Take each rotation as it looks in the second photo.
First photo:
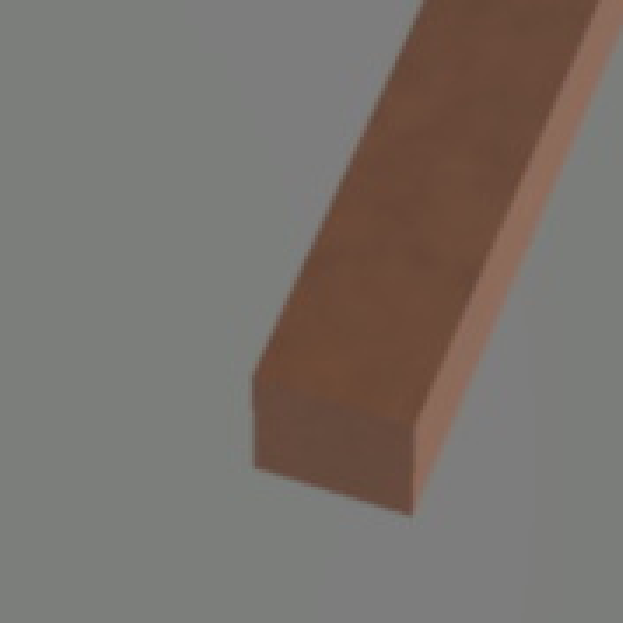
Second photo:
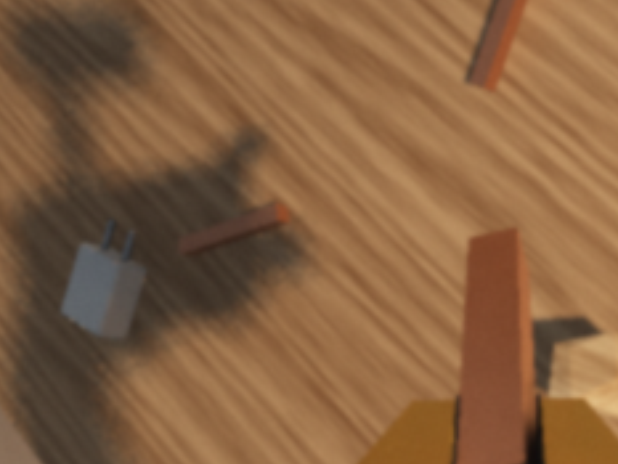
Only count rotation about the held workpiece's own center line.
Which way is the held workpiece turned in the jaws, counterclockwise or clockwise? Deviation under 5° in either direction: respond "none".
Counterclockwise
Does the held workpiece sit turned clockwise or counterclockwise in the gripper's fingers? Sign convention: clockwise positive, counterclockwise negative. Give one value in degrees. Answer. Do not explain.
-13
